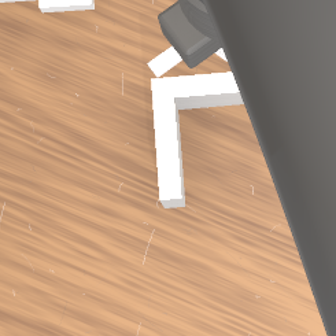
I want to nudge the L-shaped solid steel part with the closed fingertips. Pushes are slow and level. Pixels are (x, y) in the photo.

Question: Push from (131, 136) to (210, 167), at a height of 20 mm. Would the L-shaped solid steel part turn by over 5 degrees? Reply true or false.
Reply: true
